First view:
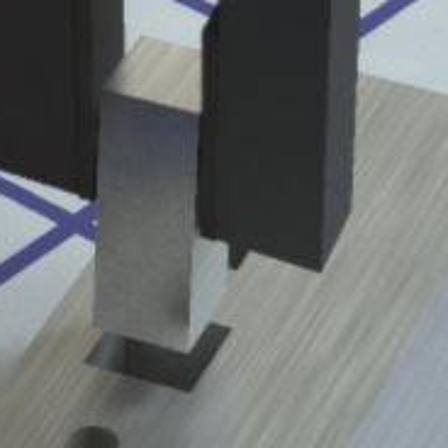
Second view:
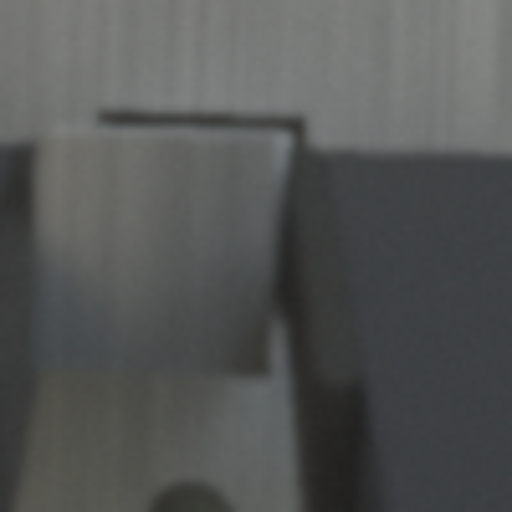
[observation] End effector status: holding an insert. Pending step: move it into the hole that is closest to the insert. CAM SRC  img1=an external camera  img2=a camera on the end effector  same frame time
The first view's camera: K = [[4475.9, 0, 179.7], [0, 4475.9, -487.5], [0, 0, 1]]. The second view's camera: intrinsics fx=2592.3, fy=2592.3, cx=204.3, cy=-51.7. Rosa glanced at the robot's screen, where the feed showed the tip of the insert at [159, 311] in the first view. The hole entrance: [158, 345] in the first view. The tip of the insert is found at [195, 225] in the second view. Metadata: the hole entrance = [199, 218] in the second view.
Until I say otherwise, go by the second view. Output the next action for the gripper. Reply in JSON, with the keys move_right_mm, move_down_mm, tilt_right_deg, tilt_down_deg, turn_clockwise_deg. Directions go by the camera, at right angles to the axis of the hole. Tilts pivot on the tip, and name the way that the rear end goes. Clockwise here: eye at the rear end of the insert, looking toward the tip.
{"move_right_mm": 0.0, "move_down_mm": -0.2, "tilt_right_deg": 0, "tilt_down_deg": 0, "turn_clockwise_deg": 0}
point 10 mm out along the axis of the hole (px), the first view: [161, 278]
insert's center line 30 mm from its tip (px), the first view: [168, 105]
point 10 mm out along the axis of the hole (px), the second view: [190, 225]
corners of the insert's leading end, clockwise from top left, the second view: [103, 126], [293, 132], [288, 324], [97, 317]
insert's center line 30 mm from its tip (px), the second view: [160, 249]
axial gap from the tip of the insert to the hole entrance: 5.2 mm
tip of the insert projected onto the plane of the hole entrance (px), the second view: [199, 221]
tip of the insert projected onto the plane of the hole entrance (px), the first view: [157, 346]
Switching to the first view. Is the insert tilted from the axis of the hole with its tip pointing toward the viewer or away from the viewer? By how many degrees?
0 degrees
